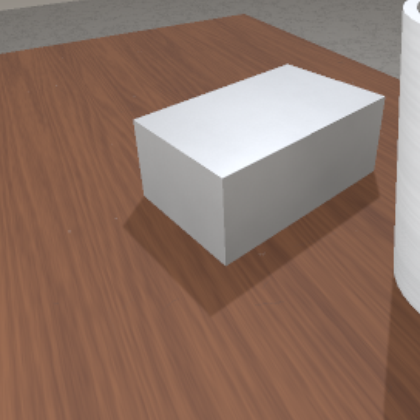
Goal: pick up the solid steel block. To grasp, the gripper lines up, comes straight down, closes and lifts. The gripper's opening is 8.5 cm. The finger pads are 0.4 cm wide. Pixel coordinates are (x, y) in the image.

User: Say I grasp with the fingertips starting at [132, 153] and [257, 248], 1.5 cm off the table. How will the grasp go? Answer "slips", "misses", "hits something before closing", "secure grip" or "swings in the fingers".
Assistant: swings in the fingers
